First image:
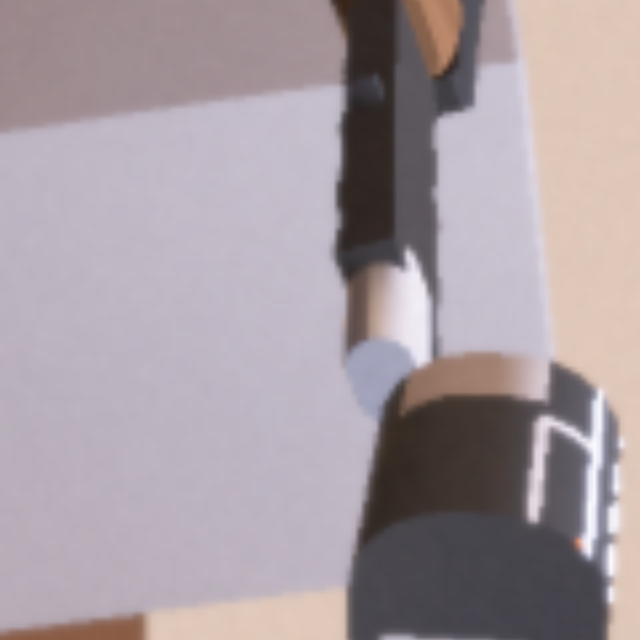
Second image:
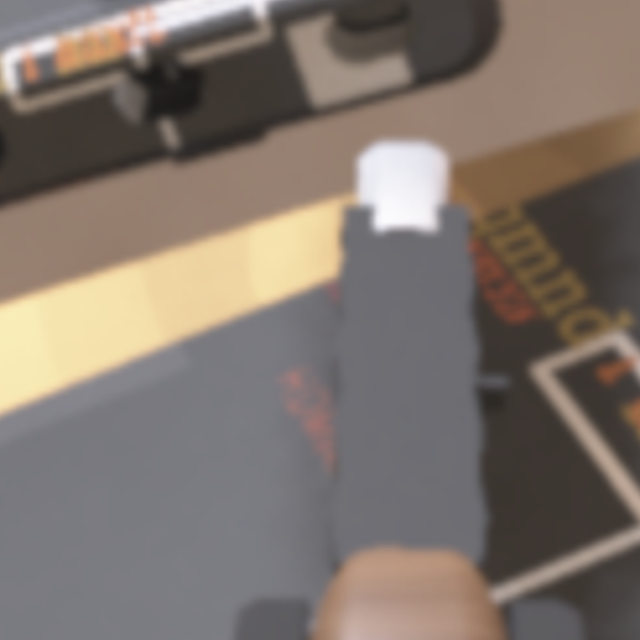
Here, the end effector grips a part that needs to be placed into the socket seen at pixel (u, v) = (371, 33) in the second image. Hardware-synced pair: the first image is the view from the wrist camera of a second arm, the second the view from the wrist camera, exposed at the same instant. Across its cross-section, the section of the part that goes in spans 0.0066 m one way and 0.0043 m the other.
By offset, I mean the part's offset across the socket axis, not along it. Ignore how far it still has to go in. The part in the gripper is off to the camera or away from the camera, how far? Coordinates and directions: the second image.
Away from the camera, 7.3 mm.
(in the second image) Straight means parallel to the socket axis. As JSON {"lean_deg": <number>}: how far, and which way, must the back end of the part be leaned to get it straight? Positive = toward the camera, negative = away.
{"lean_deg": 6}
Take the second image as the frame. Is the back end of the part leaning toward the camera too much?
No
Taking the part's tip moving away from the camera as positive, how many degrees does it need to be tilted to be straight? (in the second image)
6°
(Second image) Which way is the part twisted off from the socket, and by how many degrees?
Clockwise, 18°
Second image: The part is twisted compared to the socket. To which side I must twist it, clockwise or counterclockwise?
Counterclockwise
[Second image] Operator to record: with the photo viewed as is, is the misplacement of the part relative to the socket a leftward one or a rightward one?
Rightward
